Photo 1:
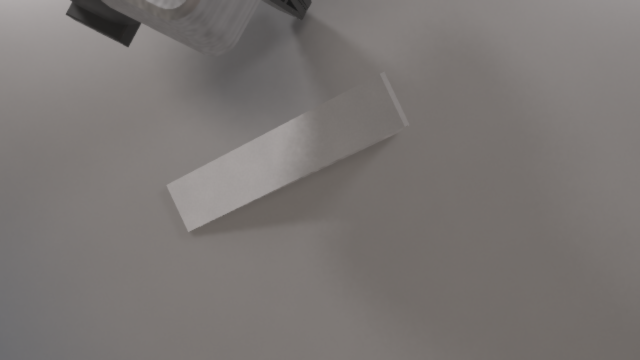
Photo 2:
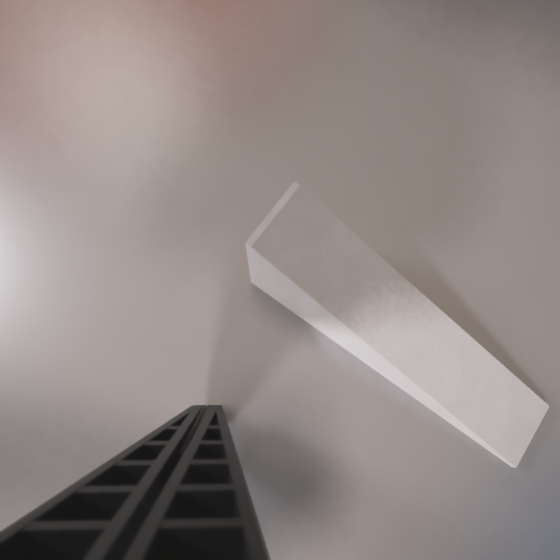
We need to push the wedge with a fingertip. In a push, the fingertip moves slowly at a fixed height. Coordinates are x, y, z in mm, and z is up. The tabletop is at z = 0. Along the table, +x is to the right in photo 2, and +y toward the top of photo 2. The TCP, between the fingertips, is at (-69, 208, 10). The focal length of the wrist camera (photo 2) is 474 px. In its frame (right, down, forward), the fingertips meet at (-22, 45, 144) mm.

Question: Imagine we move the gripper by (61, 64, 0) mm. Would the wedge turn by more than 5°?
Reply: Yes.

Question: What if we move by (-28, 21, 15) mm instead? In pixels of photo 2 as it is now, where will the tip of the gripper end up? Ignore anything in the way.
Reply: (106, 351)

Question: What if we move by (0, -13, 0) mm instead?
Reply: (205, 473)

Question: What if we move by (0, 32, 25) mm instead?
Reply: (200, 306)

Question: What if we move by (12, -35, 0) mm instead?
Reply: (245, 556)
